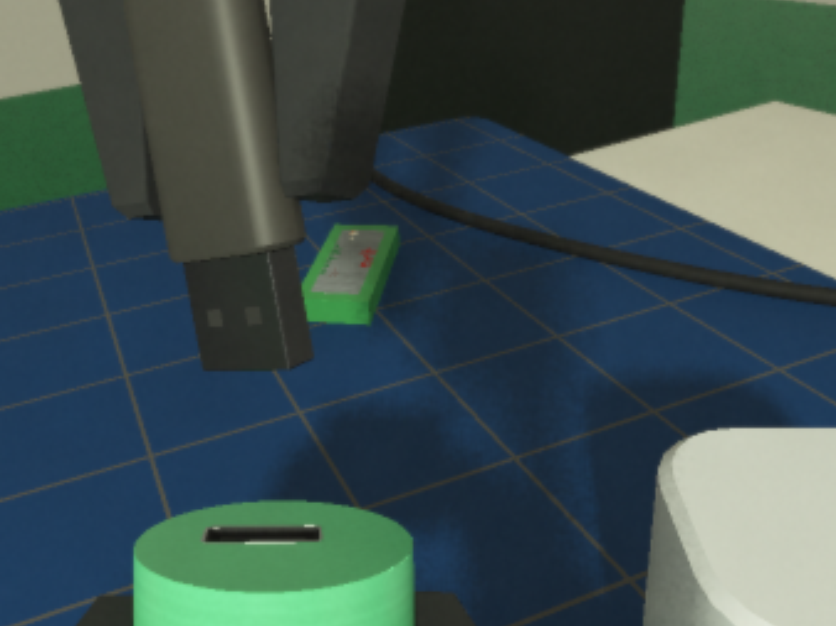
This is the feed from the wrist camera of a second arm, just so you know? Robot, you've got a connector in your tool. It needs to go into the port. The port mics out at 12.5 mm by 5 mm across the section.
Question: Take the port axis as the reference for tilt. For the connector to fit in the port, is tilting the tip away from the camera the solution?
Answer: No
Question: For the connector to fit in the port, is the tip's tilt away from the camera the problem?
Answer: Yes
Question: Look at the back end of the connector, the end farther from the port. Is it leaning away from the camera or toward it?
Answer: Toward it
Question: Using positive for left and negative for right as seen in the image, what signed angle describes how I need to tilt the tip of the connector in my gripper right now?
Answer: 10°
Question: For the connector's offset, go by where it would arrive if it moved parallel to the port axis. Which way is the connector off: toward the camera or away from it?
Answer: Toward the camera, 7.2 mm.
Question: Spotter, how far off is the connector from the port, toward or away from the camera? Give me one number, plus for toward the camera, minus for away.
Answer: +7.2 mm
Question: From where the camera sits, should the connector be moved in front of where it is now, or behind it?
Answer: behind
